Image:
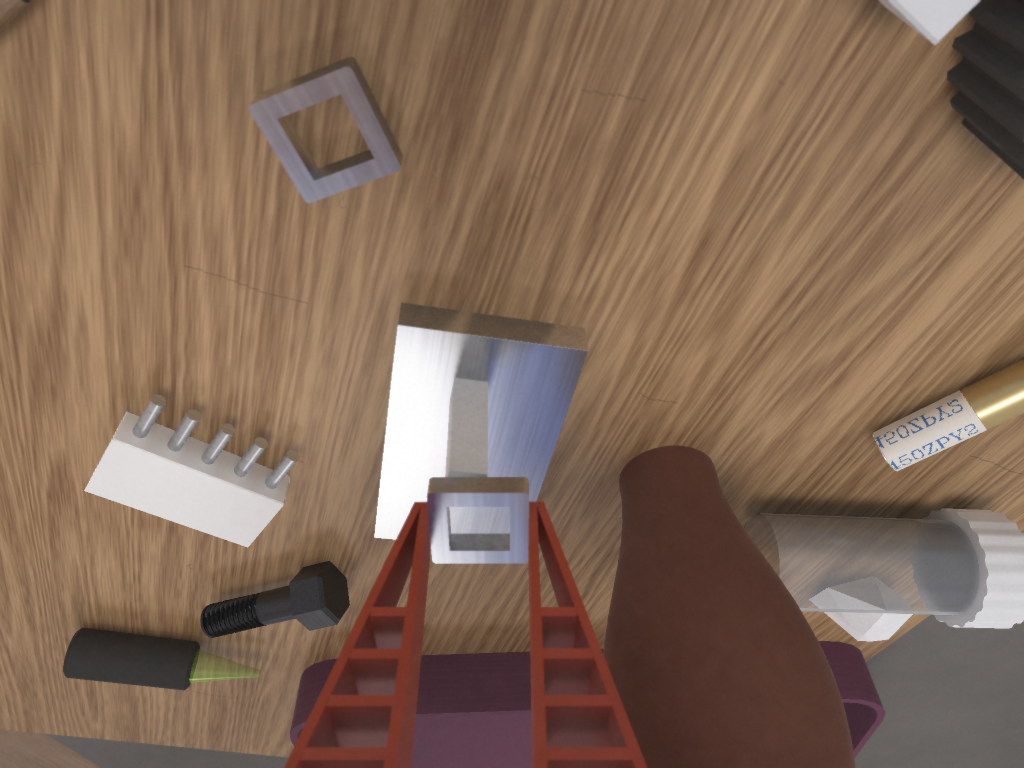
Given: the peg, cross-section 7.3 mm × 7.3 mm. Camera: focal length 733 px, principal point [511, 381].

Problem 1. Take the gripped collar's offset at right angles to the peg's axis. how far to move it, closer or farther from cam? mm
closer, 6.3 mm

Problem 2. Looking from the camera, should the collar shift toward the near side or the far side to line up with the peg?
Near side

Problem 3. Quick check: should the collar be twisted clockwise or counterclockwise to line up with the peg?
clockwise

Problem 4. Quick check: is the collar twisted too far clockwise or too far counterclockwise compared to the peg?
counterclockwise

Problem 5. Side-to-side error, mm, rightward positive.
2.8 mm

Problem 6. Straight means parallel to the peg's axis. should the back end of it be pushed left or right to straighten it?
right

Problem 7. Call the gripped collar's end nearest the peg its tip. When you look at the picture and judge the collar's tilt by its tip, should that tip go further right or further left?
The tip should go further left.

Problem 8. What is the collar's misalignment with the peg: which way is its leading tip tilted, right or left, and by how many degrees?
Right, 2 degrees

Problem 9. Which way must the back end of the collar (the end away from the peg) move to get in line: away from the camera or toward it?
Away from the camera

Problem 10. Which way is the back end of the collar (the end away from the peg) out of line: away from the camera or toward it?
Toward it
